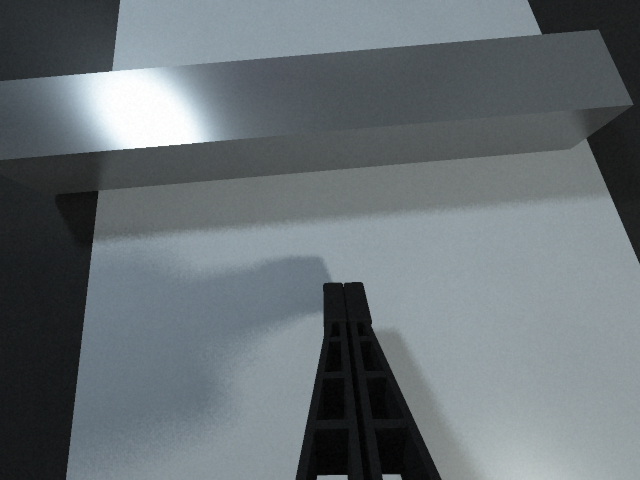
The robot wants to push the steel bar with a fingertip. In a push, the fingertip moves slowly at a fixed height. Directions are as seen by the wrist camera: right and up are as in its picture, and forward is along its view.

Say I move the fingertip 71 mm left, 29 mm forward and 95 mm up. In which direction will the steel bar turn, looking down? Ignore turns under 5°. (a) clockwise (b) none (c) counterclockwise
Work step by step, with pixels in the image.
The push goes from [343, 301] to [189, 90].
In the image, it goes mostly up.
The center of mass is at [304, 117].
The push's line passes left of the center of mass.
Pushing up, left of the center of mass, turns it clockwise.
Answer: a

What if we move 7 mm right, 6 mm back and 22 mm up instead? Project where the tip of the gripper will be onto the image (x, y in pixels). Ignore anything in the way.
[364, 244]

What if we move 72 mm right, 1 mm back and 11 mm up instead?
[534, 273]

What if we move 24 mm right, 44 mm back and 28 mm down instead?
[464, 464]
